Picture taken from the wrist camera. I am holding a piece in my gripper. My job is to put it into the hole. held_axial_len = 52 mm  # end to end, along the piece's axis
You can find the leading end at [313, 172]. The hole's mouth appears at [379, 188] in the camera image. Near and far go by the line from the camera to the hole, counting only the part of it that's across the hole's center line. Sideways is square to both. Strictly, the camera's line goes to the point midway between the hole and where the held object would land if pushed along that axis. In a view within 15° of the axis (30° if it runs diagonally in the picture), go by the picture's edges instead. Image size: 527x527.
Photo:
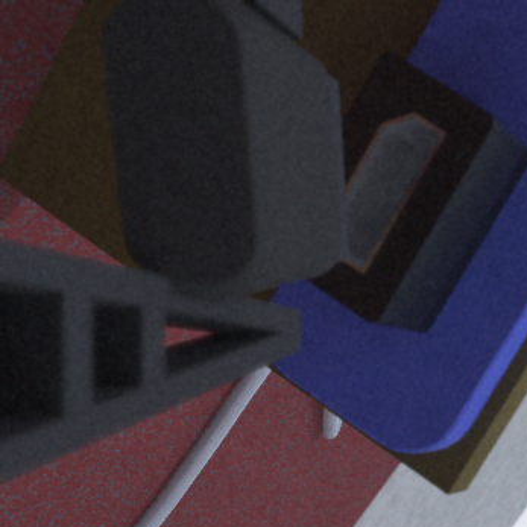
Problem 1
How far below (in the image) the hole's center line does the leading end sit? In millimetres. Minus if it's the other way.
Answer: +2.2
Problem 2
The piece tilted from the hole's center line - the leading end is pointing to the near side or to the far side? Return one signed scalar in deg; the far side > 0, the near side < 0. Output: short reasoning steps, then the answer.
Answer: If it were straight, the piece would be seen about 31° from end-on
It's seen about 12° from end-on
Its rear end leans 31 - 12 = 19° to the near side, so its leading end points to the far side
=> +19
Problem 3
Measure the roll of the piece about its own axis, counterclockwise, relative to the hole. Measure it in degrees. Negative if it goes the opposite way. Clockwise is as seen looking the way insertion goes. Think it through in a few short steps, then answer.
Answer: Across its leading end, its midline runs from [307, 82] to [319, 259]
Matched to the hole, that would run from [356, 97] to [272, 246]
So it's rolled about 33° counterclockwise
=> +33
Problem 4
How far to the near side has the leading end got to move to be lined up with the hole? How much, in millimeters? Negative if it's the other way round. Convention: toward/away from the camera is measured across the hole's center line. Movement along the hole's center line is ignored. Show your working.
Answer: Leading end at [313, 172], hole at [379, 188]
Gap along the axis ≈ 17.6 mm
Pushed straight in, it lands at [370, 199]
Its miss has a component of 3.5 px to the far side
Scale that way ≈ 6.07 px/mm
Offset = 3.5 / 6.07 = 0.6 mm
=> +0.6
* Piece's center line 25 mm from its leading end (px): [265, 162]
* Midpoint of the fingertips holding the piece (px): [268, 176]
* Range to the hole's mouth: 16.0 cm
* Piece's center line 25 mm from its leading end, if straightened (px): [202, 119]
